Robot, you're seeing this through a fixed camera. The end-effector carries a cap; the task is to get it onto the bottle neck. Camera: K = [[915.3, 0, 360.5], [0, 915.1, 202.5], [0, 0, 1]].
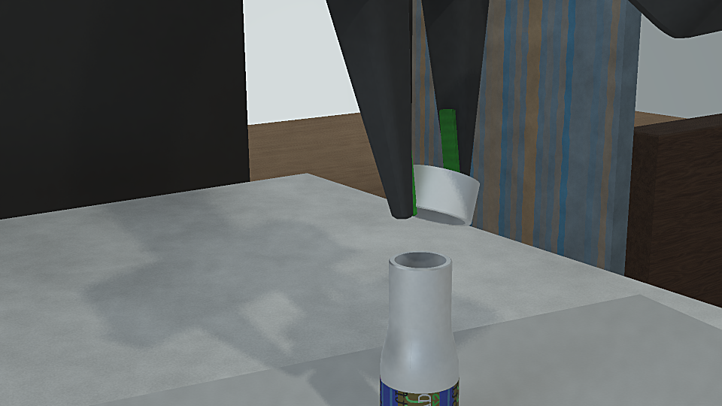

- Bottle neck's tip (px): (420, 259)
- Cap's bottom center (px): (432, 216)
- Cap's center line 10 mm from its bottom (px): (439, 182)
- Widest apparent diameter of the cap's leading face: 79 px
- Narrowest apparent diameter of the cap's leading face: 12 px
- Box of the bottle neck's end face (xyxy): [388, 250, 452, 269]
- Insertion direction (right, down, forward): [0.01, 0.97, 0.25]
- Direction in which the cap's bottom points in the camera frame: [-0.23, 0.96, -0.15]
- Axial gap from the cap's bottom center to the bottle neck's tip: 13.7 mm
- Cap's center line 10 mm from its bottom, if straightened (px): (432, 181)
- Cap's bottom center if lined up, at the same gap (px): (420, 214)
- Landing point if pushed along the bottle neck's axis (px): (431, 261)
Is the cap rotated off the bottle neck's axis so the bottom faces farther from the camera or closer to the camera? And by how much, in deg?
Closer, 24.1°
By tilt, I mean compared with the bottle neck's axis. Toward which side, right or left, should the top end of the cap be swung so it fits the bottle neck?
left
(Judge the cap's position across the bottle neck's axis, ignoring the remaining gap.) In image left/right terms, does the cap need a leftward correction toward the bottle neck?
Yes
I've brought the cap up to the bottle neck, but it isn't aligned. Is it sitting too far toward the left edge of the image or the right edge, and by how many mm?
The right edge, 3.3 mm
